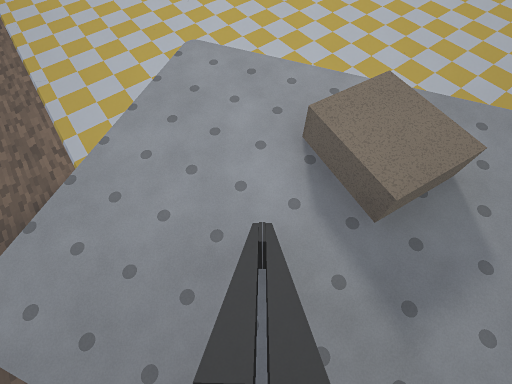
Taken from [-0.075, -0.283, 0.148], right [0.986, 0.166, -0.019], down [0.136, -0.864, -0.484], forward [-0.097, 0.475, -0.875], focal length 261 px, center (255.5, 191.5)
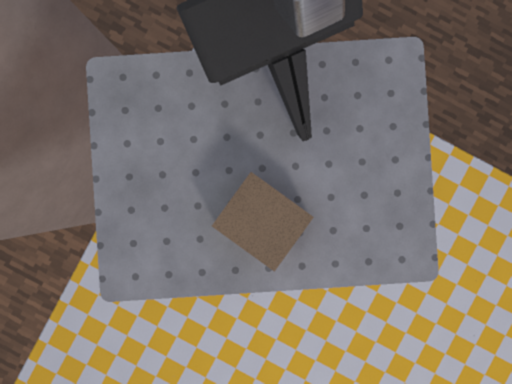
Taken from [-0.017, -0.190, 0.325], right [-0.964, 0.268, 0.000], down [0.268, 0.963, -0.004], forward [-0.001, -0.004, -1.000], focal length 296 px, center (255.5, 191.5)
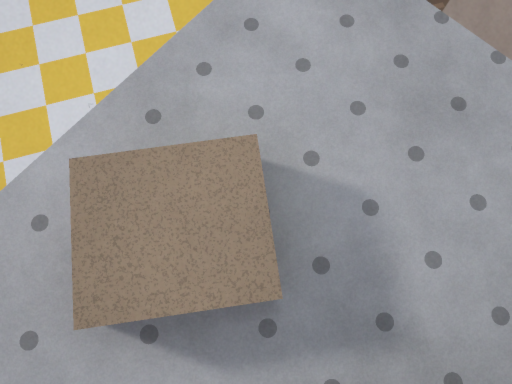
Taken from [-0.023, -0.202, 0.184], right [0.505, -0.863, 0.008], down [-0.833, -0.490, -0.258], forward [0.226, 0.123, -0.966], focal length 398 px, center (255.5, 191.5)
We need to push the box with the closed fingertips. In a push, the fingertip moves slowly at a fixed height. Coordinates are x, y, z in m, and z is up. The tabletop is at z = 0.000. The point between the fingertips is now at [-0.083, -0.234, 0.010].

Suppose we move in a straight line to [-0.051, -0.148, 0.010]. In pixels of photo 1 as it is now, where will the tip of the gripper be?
[325, 125]

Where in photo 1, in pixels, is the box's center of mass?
[382, 141]

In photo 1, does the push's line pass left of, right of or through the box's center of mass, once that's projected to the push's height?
Left of it

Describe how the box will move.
It slides, and turns clockwise by about 20° (seen from above).

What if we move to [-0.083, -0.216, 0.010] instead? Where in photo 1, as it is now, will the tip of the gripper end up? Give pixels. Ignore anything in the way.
[266, 206]

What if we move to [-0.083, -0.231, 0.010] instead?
[262, 229]

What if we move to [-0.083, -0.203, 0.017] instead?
[268, 181]

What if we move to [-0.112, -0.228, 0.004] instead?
[215, 221]
